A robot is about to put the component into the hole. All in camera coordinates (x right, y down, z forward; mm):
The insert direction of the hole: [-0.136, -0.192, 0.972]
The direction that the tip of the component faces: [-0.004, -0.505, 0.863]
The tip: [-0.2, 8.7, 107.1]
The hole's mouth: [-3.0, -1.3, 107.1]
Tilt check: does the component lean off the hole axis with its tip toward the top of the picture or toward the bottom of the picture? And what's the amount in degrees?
19 degrees up
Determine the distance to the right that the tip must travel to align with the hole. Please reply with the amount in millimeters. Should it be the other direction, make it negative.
-3
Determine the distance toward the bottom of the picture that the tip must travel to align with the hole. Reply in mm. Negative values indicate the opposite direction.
-10
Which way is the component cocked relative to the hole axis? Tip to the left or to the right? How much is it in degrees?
7 degrees right
